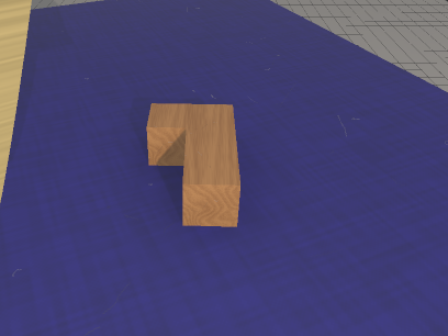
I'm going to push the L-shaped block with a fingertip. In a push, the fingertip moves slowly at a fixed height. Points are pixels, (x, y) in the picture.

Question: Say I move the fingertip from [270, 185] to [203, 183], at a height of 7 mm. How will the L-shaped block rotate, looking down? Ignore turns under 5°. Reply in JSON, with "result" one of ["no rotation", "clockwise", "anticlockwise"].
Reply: {"result": "clockwise"}
